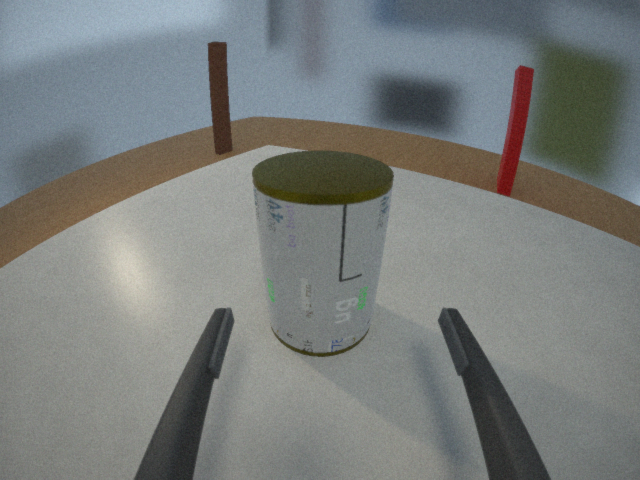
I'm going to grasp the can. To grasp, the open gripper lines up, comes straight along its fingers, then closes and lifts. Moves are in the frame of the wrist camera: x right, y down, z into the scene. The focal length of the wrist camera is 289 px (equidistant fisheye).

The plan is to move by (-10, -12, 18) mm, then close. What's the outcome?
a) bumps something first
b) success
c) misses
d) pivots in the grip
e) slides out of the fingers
e

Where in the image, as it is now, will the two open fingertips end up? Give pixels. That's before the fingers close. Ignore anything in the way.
(225, 283) and (412, 285)

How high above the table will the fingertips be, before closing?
56 mm
